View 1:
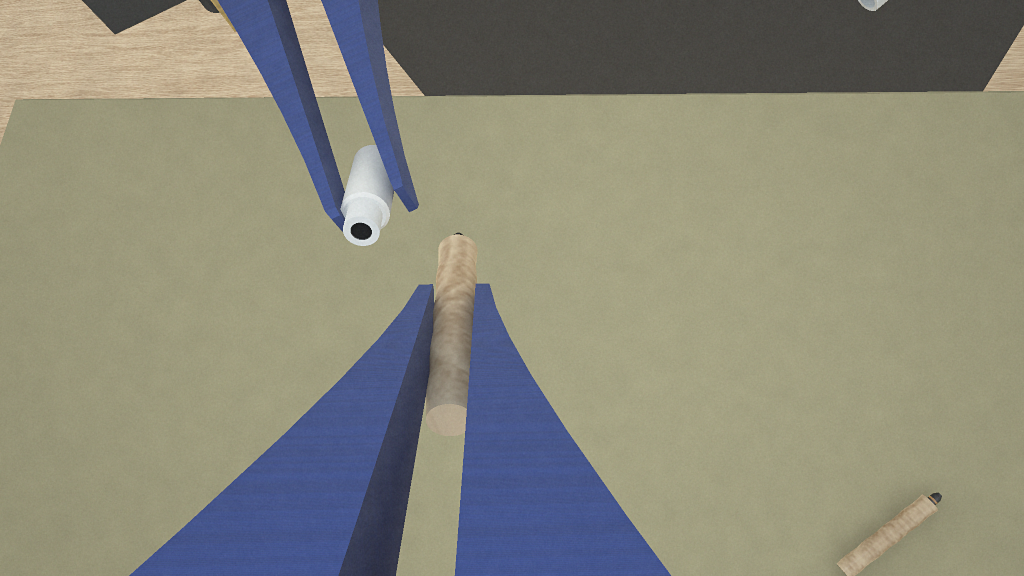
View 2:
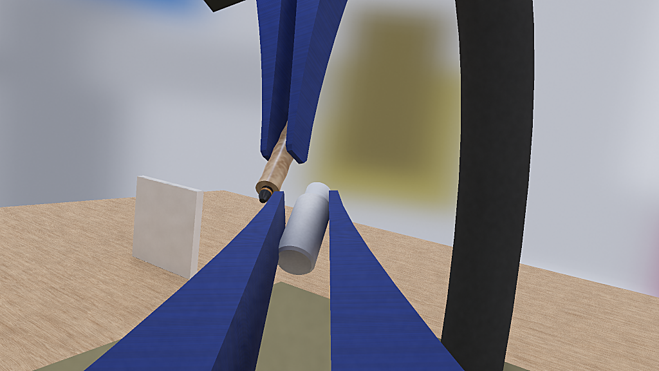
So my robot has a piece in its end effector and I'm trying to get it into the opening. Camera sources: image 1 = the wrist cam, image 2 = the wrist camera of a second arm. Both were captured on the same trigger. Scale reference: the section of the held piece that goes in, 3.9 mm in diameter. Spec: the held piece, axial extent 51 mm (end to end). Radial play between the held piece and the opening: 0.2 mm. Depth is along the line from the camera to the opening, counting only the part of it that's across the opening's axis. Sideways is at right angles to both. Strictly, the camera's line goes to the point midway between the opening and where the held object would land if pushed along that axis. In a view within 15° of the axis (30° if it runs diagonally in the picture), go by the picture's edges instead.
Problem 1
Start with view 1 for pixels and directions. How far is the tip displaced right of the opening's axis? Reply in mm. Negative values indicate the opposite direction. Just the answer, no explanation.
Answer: +20.4

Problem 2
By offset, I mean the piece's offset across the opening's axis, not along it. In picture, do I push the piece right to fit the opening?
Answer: No

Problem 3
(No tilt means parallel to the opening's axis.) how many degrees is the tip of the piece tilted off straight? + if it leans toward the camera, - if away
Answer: -2°

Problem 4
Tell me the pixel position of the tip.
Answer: [458, 236]

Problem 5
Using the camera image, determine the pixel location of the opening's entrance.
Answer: [361, 231]

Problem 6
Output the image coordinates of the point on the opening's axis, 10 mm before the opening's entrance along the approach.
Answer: [354, 260]

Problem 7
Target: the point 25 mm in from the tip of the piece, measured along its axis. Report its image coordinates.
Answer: [454, 312]

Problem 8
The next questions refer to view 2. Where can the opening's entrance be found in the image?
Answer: [318, 192]

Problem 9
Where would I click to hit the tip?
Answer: [262, 200]

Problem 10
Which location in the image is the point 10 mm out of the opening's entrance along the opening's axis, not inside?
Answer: [325, 172]

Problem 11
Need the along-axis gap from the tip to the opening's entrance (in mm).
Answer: 1.5

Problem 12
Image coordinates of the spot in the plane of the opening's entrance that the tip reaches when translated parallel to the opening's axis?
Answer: [261, 203]

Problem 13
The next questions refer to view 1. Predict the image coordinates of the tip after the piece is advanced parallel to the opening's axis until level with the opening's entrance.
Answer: [458, 232]
